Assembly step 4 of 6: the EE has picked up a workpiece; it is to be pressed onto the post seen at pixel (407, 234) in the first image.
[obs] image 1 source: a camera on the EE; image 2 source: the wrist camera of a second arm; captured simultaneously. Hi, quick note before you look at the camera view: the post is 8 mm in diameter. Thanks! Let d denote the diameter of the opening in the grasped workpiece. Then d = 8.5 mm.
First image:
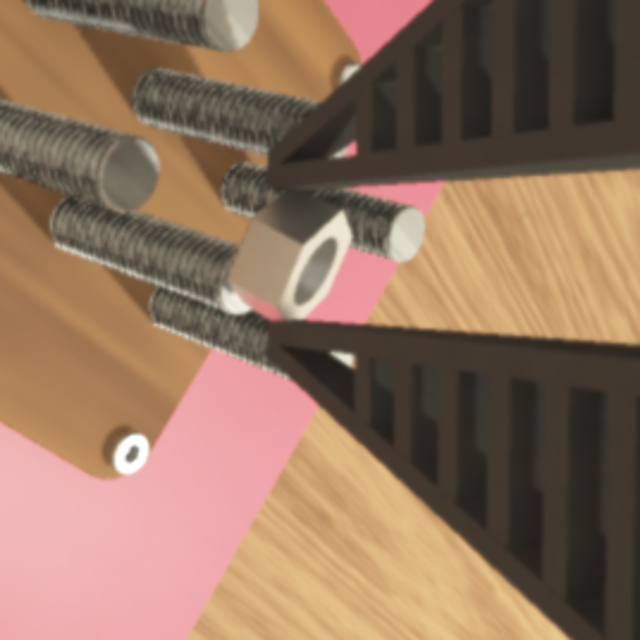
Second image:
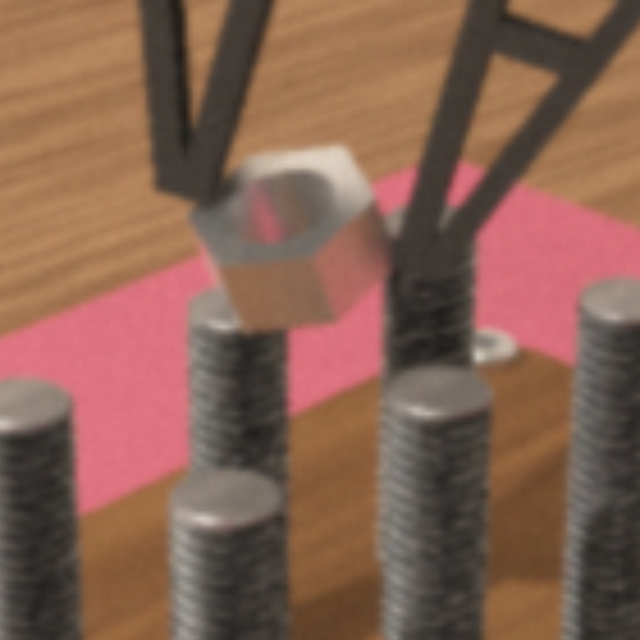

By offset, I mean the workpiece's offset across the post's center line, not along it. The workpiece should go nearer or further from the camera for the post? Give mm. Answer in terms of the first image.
Further, 29.5 mm.
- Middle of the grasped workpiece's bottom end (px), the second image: (307, 274)
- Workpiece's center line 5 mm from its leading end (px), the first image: (302, 264)
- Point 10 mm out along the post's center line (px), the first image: (470, 252)
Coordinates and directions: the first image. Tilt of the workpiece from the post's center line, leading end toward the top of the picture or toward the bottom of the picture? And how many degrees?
11° up
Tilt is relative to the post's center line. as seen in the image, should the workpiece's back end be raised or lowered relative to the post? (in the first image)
it should be raised.
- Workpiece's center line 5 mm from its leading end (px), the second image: (287, 224)
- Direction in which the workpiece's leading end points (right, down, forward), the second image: [0.18, 0.69, 0.70]
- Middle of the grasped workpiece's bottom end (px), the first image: (265, 243)
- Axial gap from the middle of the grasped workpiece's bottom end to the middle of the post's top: 2.7 mm
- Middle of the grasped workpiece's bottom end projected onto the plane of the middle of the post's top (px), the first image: (247, 238)
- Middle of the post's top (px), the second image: (226, 494)
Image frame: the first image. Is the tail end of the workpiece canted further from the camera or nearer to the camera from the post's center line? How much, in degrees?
19° further
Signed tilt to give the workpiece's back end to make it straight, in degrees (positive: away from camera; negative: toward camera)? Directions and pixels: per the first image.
-19°
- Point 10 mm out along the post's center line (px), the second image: (224, 363)
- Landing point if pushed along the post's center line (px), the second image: (307, 307)
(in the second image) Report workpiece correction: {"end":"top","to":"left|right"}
{"end":"top","to":"right"}
